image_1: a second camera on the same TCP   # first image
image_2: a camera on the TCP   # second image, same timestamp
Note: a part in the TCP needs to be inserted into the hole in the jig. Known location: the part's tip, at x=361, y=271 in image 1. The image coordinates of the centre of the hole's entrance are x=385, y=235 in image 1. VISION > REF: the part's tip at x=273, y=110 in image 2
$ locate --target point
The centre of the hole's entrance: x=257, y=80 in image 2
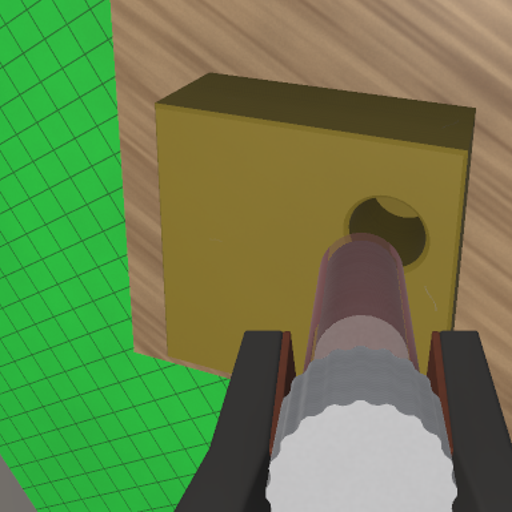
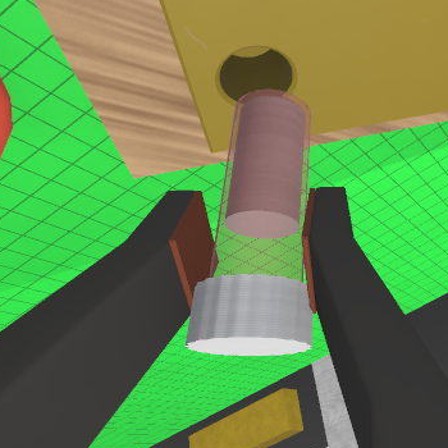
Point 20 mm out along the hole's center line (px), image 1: x=365, y=288
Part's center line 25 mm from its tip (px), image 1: x=361, y=338
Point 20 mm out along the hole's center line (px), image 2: x=267, y=130
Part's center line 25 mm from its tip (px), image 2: x=265, y=198
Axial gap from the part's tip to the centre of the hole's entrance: 14 mm
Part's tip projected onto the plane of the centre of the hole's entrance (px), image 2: x=266, y=76
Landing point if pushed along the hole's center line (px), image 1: x=375, y=236

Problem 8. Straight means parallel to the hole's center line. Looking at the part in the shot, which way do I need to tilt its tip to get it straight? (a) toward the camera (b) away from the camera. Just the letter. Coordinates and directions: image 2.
b

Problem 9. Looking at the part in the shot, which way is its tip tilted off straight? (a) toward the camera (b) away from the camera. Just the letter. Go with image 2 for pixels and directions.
a

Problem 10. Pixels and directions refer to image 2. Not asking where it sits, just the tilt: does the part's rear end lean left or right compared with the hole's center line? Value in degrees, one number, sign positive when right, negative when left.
-15

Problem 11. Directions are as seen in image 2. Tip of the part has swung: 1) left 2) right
2

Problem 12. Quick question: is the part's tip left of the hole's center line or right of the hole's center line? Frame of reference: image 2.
Right

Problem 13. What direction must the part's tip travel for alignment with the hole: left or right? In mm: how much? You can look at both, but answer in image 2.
2 mm left

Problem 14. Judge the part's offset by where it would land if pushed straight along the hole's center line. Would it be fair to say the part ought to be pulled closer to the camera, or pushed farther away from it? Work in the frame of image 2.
pushed

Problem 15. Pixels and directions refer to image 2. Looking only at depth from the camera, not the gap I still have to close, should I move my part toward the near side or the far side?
Toward the far side.

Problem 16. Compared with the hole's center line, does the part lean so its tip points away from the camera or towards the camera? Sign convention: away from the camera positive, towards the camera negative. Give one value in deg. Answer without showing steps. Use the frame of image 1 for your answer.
15

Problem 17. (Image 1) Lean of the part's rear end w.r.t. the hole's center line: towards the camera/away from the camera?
Towards
